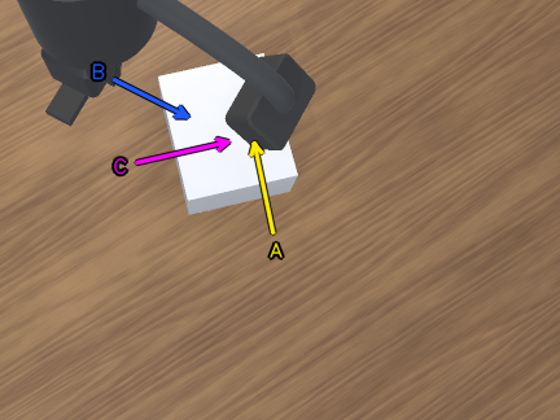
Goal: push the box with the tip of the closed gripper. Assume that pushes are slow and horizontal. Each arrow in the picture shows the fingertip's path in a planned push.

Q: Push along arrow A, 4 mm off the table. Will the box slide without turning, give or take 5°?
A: No.
